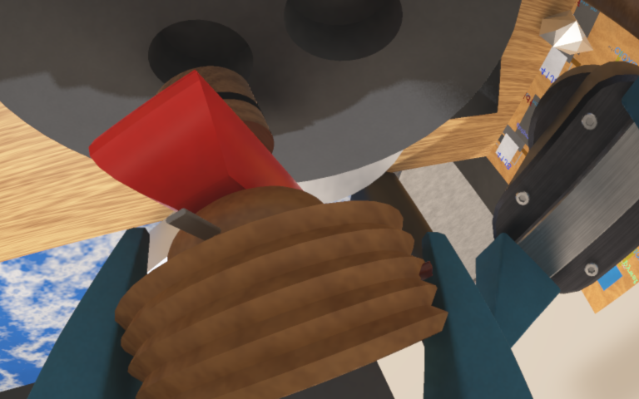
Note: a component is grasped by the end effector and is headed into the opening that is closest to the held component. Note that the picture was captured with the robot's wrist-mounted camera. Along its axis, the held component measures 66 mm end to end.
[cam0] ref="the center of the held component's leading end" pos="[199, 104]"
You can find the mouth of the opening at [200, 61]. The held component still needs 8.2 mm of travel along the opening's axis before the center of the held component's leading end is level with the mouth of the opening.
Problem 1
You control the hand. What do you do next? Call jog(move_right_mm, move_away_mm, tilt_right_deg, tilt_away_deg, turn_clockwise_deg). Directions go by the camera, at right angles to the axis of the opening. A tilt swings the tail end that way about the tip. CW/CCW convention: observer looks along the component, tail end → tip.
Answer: jog(-1.8, -6.2, -21, 6, 0)

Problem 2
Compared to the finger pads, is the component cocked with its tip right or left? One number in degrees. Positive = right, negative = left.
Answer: -21

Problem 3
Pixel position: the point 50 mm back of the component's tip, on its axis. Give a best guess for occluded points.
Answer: [271, 304]

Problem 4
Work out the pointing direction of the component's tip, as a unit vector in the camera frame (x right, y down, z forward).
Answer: [-0.34, -0.88, 0.35]

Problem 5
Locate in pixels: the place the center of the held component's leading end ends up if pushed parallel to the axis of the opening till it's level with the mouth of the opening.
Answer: [204, 79]

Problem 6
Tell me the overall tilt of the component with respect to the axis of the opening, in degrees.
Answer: 21 degrees
